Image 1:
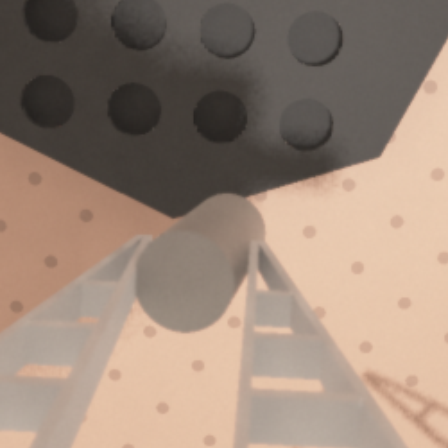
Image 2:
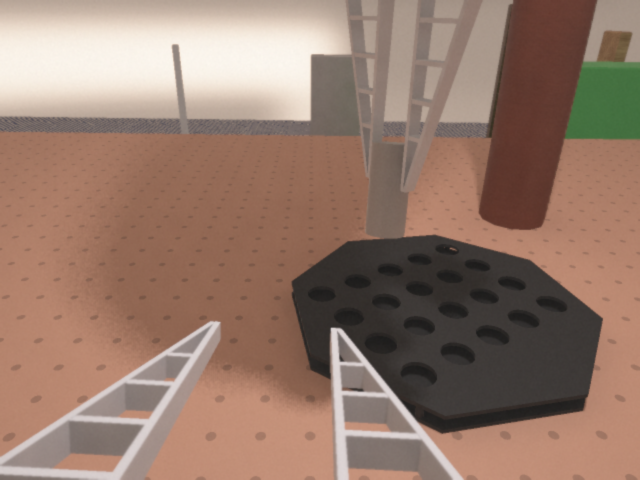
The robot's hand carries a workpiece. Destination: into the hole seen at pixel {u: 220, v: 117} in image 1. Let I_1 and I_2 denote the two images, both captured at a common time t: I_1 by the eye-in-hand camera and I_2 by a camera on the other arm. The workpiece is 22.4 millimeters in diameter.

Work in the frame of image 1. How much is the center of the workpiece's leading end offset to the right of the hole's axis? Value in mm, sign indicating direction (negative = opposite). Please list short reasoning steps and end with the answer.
Tip at (227, 231), hole at (220, 117)
Gap along the axis ≈ 91.7 mm
Pushed straight in, it lands at (241, 153)
Its miss has a component of 21.2 px right
Scale that way ≈ 2.36 px/mm
Offset = 21.2 / 2.36 = 9.0 mm
=> 9.0
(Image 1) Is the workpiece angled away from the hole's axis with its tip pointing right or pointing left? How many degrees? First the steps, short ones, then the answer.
Tip at (227, 231)
50 mm back along its center line: (183, 281)
If it were straight, that would be at (212, 314)
The difference has a component of 28.8 px left
At about 4.59 px/mm, that's 28.8 / 4.59 = 6.3 mm
Its tail end leans asin(6.3 / 50) = 7° that way, so its tip points right
=> 7° right
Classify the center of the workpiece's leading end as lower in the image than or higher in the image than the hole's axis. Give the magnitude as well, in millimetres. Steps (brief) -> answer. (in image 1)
Tip at (227, 231), hole at (220, 117)
Gap along the axis ≈ 91.7 mm
Pushed straight in, it lands at (241, 153)
Its miss has a component of 36.3 px toward the bottom of the picture
Scale that way ≈ 2.31 px/mm
Offset = 36.3 / 2.31 = 15.7 mm
=> 15.7 mm lower
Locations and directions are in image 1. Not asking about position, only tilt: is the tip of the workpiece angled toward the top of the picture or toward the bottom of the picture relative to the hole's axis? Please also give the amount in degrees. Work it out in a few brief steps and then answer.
Tip at (227, 231)
50 mm back along its center line: (183, 281)
If it were straight, that would be at (212, 314)
The difference has a component of 31.3 px toward the top of the picture
At about 4.28 px/mm, that's 31.3 / 4.28 = 7.3 mm
Its tail end leans asin(7.3 / 50) = 8° that way, so its tip points toward the bottom of the picture
=> 8° down
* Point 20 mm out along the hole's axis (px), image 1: (216, 127)
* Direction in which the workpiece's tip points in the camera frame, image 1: [0.13, -0.03, 0.99]
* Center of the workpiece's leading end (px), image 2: (384, 233)
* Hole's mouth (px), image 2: (380, 342)
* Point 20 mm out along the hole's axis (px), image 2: (383, 319)
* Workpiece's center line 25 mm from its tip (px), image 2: (388, 189)
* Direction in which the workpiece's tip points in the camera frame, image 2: [-0.05, 0.96, 0.26]
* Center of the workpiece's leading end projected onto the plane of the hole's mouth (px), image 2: (373, 359)
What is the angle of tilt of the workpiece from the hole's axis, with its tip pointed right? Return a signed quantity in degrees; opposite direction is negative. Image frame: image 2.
0
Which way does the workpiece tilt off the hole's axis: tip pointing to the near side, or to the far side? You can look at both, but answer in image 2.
Near side
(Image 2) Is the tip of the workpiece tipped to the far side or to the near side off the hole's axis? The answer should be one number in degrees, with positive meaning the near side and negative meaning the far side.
11
